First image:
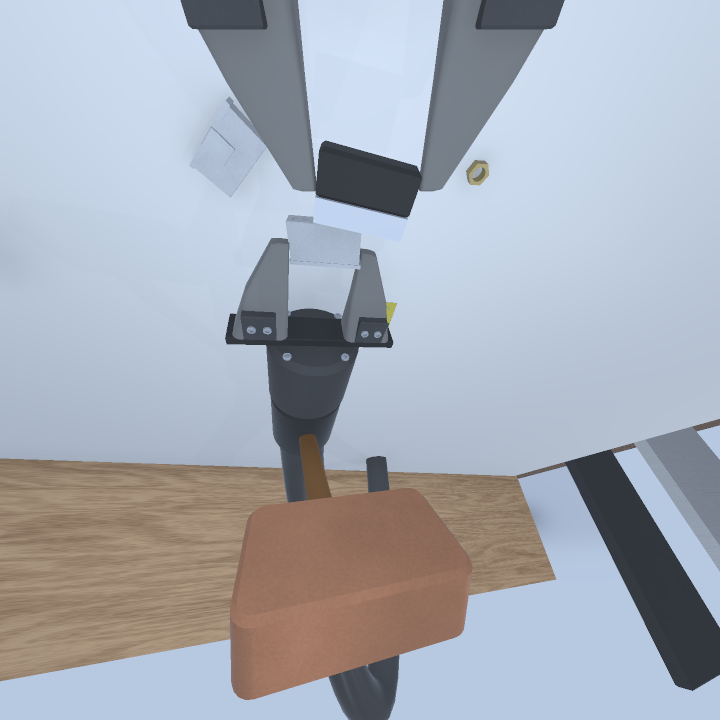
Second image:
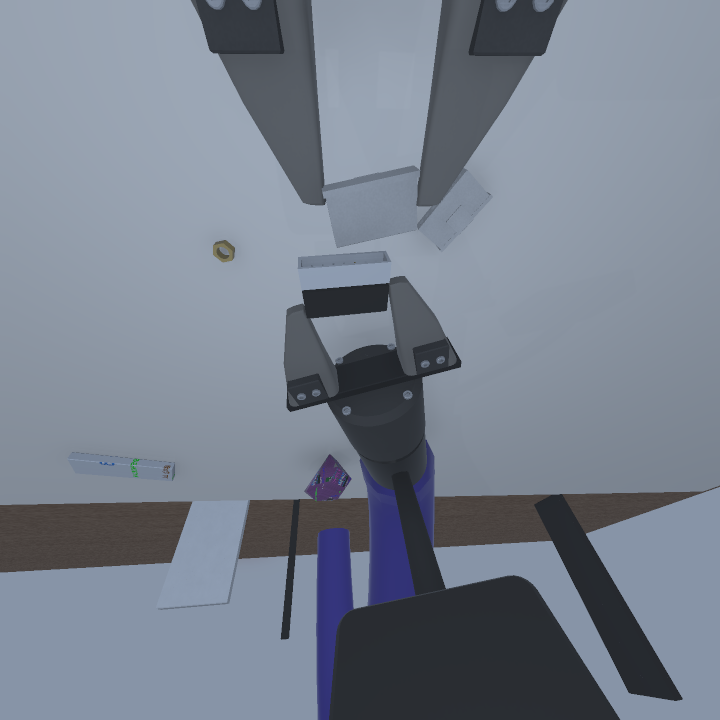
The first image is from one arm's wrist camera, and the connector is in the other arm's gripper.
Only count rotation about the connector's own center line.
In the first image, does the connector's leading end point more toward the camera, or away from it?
Toward
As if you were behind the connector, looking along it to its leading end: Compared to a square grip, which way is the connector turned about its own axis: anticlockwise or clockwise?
Anticlockwise
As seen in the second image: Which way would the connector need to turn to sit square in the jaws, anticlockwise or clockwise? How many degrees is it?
Clockwise, 11 deg
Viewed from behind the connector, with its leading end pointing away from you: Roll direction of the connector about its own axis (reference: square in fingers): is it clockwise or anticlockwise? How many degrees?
Anticlockwise, 11 deg
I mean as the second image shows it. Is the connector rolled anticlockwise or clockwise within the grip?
Anticlockwise
